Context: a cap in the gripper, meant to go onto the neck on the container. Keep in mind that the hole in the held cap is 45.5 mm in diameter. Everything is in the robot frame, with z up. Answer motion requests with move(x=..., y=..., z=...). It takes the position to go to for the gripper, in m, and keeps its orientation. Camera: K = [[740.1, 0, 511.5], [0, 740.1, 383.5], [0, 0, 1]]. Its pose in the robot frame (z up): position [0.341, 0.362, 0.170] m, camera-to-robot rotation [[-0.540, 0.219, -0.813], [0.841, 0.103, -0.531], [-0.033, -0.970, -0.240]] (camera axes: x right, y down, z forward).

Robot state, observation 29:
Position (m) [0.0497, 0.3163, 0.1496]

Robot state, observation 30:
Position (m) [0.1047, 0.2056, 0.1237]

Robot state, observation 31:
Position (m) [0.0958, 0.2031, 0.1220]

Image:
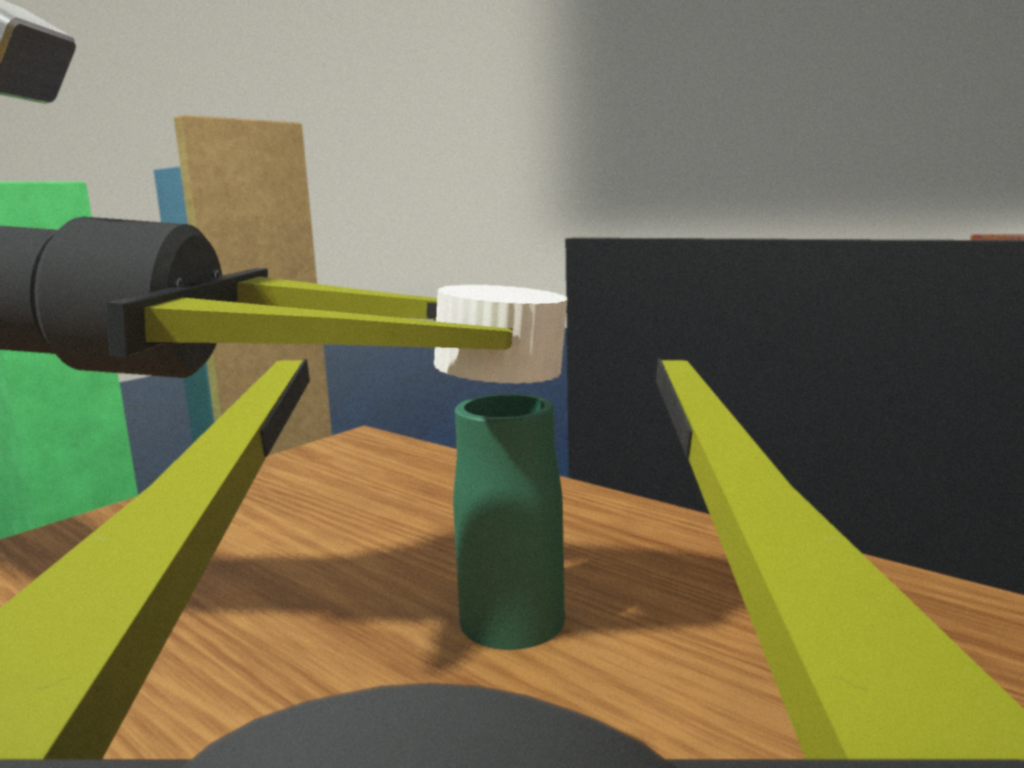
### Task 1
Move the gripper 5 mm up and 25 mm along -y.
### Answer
move(x=0.0958, y=0.1781, z=0.1270)
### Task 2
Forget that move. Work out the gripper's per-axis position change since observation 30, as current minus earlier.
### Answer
[-0.0089, -0.0025, -0.0017]
